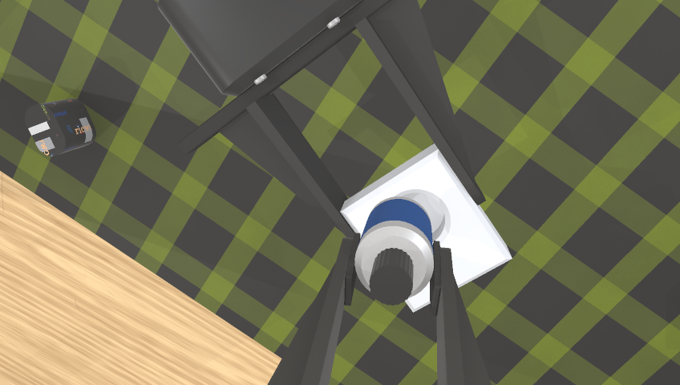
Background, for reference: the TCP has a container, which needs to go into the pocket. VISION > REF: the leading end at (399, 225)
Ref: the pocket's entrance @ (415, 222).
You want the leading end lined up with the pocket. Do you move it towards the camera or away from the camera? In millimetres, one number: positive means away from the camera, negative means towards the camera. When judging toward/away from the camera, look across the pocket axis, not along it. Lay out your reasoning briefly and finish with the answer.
Leading end at (399, 225), pocket at (415, 222)
Gap along the axis ≈ 27.8 mm
Pushed straight in, it lands at (401, 200)
Its miss has a component of 21.1 px towards the camera
Scale that way ≈ 2.46 px/mm
Offset = 21.1 / 2.46 = 8.6 mm
Answer: 8.6
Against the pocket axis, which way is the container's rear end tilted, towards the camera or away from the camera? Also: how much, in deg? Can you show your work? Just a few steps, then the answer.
If it were straight, the container would be seen about 20° from end-on
It's seen about 18° from end-on
Its rear end leans 20 - 18 = 2° towards the camera, so its leading end points away from the camera
Answer: Towards, 2°
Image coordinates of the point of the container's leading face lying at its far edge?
(398, 249)
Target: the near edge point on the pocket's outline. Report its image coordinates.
(416, 194)
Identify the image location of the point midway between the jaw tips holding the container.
(395, 250)
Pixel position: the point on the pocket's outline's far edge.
(414, 248)
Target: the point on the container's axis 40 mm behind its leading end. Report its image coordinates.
(392, 272)
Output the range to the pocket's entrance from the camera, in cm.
19.8 cm
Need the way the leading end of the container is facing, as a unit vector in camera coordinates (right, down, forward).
[0.15, -0.24, 0.96]
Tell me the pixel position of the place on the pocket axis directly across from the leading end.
(415, 250)
